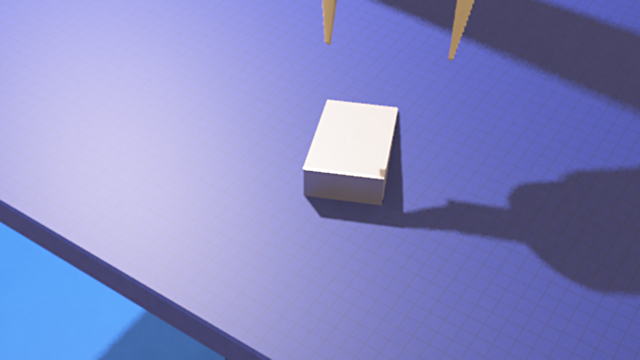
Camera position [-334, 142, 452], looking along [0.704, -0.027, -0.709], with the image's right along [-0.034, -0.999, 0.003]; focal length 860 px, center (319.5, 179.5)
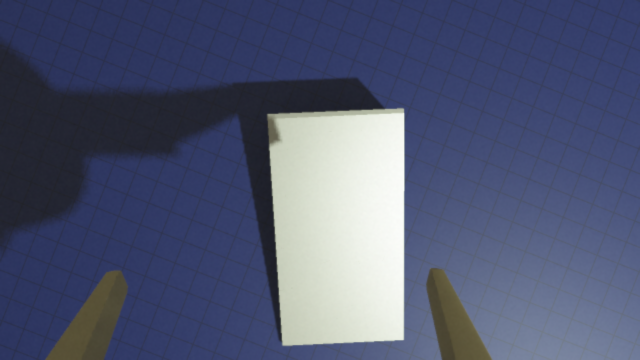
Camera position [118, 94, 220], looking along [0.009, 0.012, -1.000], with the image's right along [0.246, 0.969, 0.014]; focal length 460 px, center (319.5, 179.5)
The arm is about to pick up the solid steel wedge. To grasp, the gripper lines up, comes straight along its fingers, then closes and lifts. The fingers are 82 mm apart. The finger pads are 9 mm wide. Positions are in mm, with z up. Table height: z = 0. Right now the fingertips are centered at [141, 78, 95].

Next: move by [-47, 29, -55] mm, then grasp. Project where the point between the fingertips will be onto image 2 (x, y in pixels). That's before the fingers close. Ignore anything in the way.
[331, 111]

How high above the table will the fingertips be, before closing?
40 mm

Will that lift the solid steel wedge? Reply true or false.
false

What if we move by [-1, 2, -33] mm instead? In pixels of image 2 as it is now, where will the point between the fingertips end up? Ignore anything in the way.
[288, 252]

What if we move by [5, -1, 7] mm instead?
[274, 302]

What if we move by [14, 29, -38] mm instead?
[374, 272]

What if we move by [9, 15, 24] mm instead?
[345, 324]
